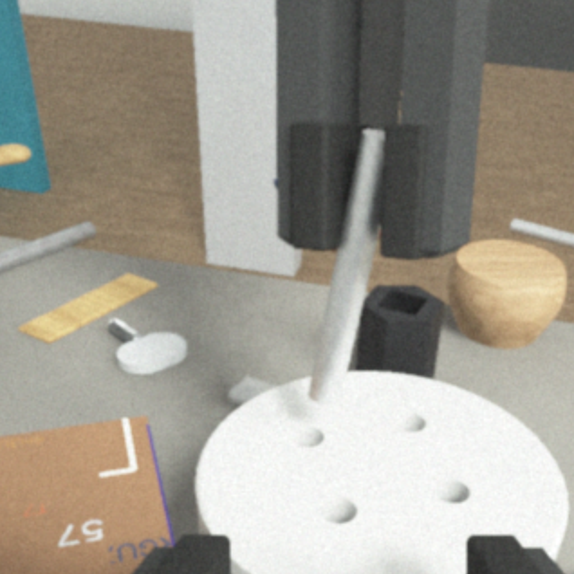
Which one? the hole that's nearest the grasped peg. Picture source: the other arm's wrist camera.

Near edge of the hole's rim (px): (306, 447)
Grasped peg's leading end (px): (323, 396)
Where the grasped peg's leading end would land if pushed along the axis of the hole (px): (321, 444)
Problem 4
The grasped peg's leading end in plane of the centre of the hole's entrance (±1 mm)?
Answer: No
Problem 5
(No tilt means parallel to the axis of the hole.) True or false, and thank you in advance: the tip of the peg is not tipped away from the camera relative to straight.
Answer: True
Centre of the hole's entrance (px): (307, 436)
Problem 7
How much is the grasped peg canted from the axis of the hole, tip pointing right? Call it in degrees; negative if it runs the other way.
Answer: -9
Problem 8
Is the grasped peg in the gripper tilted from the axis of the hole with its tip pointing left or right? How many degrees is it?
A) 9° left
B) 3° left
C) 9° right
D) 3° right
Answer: A
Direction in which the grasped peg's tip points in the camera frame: [-0.21, 0.82, 0.53]
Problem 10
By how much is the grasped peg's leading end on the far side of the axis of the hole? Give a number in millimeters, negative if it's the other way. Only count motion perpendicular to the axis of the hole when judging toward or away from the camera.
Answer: -2
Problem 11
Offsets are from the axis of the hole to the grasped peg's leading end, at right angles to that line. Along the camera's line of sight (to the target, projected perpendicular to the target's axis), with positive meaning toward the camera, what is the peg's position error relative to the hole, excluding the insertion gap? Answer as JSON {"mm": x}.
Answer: {"mm": 2}
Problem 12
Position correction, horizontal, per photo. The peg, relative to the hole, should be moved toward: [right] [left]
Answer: Left
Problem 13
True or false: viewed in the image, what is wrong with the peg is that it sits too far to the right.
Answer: True
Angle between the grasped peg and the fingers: 16°
